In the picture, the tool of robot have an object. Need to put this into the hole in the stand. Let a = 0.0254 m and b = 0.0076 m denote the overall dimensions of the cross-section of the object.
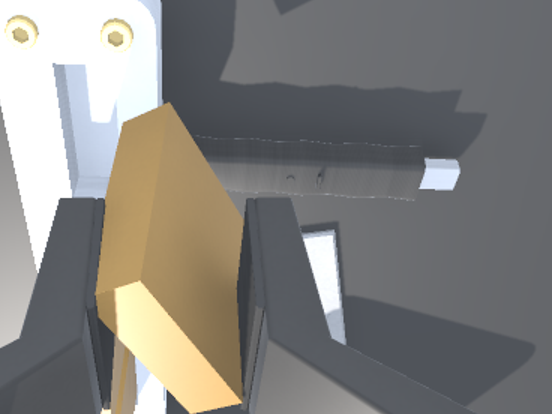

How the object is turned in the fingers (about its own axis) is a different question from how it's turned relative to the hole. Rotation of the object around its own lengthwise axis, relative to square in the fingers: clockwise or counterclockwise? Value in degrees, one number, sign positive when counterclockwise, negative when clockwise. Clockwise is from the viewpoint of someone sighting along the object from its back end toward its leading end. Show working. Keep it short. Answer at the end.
Across its leading end, its midline runs from (167, 185) to (211, 168)
Square in the fingers, that would run from (163, 175) to (214, 178)
So it's rolled about 29° counterclockwise
=> 29
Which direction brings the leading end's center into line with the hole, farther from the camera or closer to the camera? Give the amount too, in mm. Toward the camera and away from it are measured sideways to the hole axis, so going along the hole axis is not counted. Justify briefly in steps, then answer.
Leading end at (189, 177), hole at (91, 139)
Gap along the axis ≈ 9.1 mm
Pushed straight in, it lands at (192, 140)
Its miss has a component of 17.3 px closer to the camera
Scale that way ≈ 5.1 px/mm
Offset = 17.3 / 5.1 = 3.4 mm
=> 3.4 mm farther
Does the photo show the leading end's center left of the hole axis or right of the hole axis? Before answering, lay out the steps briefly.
Leading end at (189, 177), hole at (91, 139)
Gap along the axis ≈ 9.1 mm
Pushed straight in, it lands at (192, 140)
Its miss has a component of 99.8 px right
Scale that way ≈ 6.27 px/mm
Offset = 99.8 / 6.27 = 15.9 mm
=> Right
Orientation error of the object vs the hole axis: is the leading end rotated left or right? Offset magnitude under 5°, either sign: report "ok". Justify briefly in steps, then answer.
Leading end at (189, 177)
30 mm back along its center line: (170, 334)
If it were straight, that would be at (175, 335)
The difference has a component of 5.0 px left
At about 8.17 px/mm, that's 5.0 / 8.17 = 0.6 mm
Its back end leans asin(0.6 / 30) = 1° that way, so its leading end points right
=> ok
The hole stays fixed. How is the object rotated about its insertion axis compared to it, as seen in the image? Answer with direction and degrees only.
counterclockwise 29 degrees
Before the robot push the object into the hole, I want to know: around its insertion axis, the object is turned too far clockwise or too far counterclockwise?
Too far counterclockwise
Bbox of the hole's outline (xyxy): [52, 63, 123, 204]
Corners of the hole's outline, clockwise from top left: (52, 63), (113, 65), (123, 204), (72, 201)
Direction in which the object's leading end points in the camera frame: [0.09, -0.75, 0.66]
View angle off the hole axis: 38°
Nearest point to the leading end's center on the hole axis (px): (82, 175)
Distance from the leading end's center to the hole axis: 16.3 mm
